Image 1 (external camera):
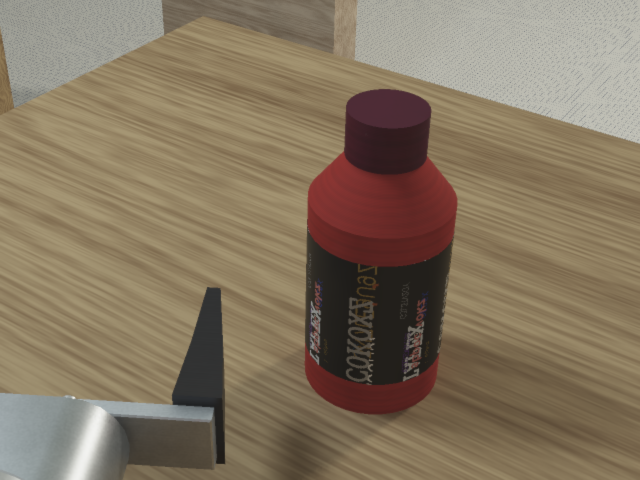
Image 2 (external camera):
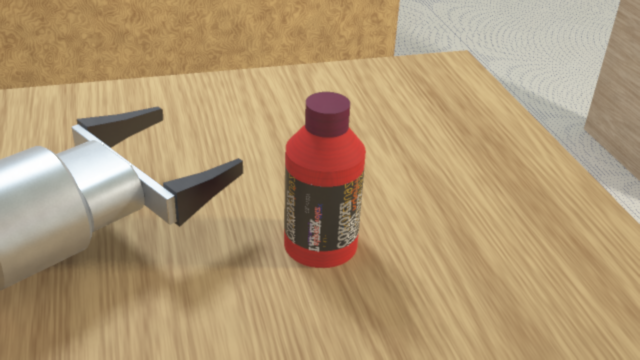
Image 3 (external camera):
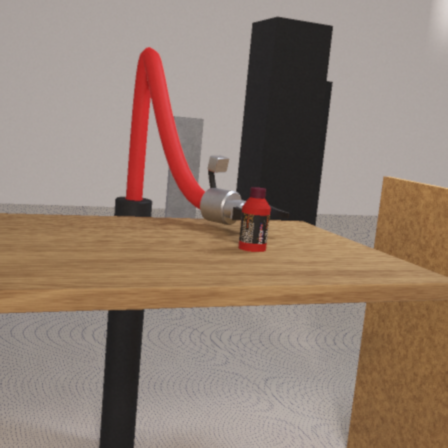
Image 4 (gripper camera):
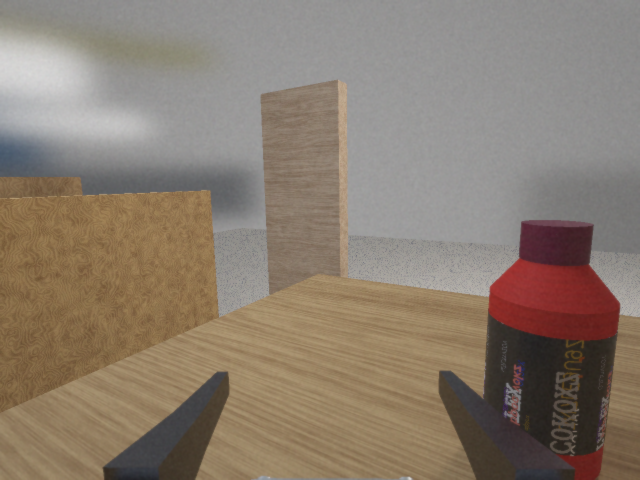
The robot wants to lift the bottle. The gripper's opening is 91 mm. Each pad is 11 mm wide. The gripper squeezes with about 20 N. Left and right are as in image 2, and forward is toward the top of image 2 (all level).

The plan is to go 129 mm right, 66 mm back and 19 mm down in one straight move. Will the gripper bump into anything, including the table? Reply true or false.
true
